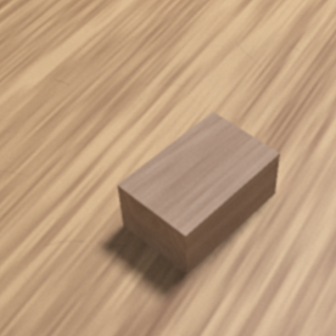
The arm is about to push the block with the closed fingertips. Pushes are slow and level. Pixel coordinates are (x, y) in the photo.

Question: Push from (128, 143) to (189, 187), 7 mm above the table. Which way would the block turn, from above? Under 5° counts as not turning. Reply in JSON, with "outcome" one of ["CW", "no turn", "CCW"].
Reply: {"outcome": "no turn"}
